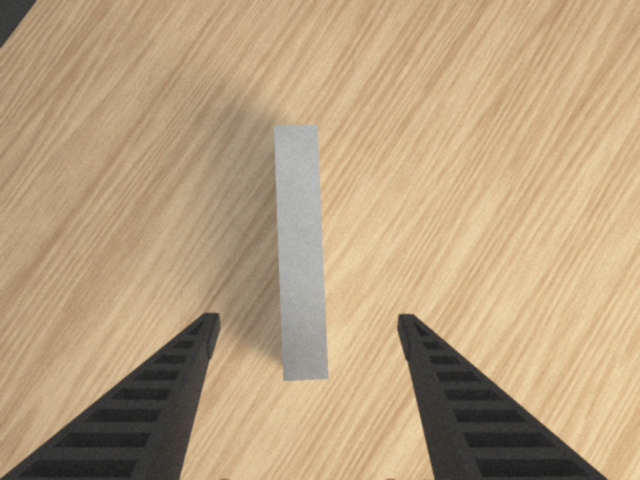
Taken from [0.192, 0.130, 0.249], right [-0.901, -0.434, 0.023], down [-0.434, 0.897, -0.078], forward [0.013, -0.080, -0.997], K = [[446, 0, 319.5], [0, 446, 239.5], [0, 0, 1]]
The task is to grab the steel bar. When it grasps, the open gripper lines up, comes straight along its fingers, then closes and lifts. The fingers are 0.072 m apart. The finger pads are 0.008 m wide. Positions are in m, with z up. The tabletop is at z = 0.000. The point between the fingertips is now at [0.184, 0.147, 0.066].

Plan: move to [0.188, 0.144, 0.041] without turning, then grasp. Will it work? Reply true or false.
false
